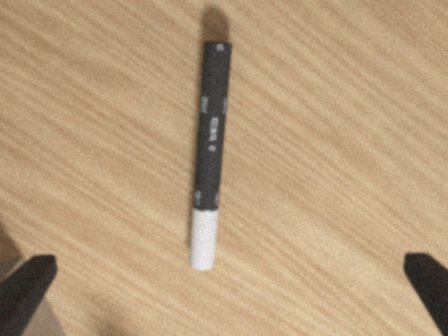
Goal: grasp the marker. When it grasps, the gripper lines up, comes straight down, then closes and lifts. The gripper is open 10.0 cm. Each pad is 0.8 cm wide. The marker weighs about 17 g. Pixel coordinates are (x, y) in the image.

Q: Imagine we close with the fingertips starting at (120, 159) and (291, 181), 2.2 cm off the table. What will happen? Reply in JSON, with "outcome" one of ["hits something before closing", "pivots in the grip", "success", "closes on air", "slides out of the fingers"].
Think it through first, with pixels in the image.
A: Way in: clear.
Between the pads: nothing. They close 0.6 cm short of it.
Answer: {"outcome": "closes on air"}
